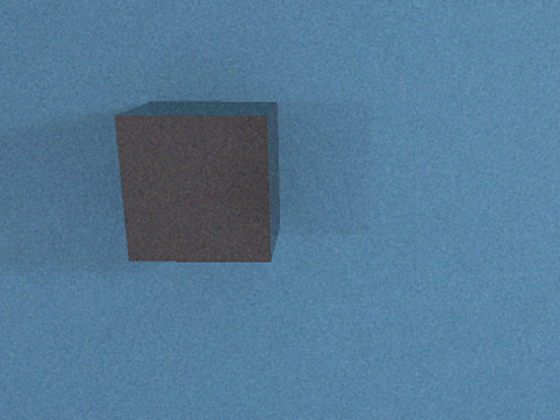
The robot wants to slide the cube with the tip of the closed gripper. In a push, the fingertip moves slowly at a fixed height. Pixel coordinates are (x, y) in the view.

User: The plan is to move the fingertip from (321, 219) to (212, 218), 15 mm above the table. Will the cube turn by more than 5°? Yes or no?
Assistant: Yes
